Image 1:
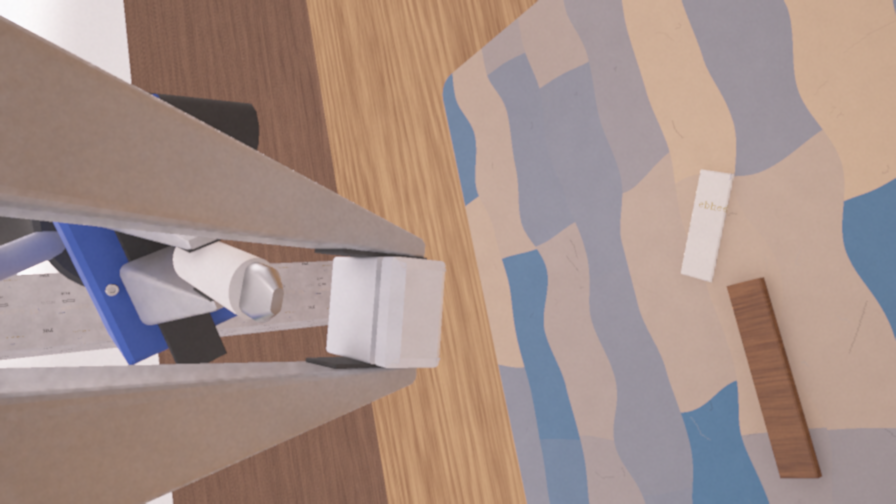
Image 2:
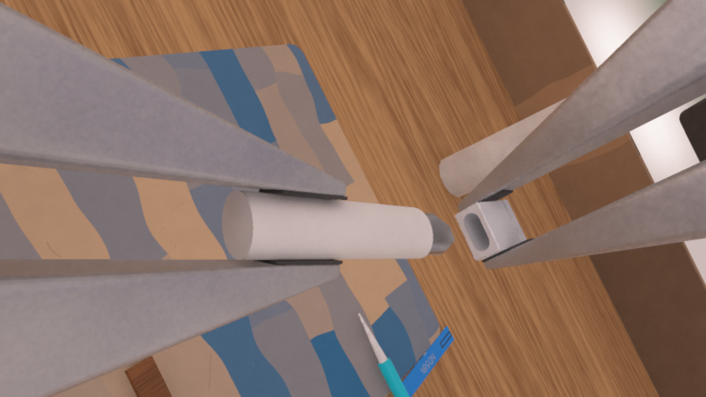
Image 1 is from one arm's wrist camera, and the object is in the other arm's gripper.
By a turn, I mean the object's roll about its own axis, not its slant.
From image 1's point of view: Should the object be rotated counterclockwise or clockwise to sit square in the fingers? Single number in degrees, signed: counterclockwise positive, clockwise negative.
31
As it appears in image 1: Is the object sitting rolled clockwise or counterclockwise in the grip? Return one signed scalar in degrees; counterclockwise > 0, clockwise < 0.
-31
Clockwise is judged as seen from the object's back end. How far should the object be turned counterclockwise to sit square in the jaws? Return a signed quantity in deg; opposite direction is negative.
-31
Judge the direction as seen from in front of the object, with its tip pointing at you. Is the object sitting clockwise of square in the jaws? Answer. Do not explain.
Yes
